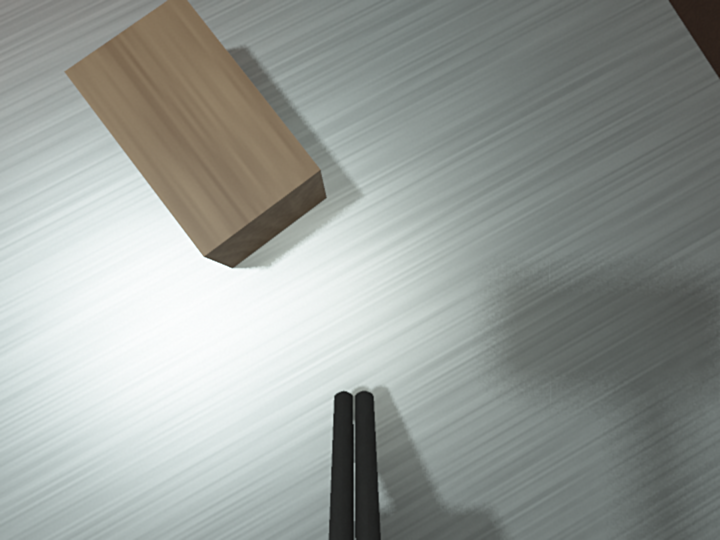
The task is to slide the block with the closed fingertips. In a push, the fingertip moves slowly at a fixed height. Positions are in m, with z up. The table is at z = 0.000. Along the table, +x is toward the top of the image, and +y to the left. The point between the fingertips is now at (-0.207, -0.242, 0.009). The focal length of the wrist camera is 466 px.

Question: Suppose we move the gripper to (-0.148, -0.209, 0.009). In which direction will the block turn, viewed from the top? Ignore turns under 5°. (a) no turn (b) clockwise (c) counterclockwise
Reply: a

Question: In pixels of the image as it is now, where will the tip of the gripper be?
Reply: (239, 192)

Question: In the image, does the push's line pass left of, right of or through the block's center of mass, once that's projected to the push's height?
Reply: Through it

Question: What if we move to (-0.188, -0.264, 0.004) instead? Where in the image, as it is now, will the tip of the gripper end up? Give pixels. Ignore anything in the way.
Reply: (429, 332)
